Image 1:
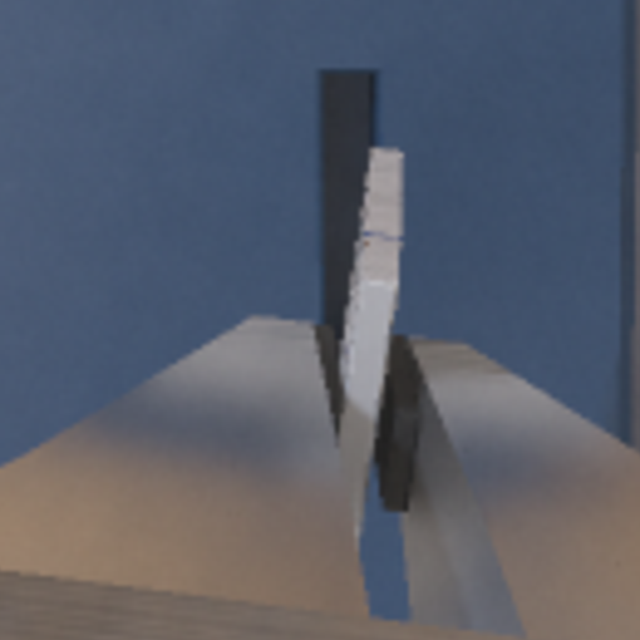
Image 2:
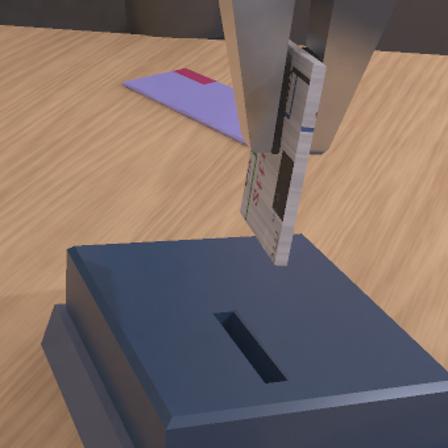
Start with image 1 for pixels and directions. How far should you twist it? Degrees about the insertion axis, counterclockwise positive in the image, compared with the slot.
+9

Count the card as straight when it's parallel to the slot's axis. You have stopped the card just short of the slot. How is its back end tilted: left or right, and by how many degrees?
Left, 4°

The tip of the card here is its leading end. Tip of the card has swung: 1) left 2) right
2
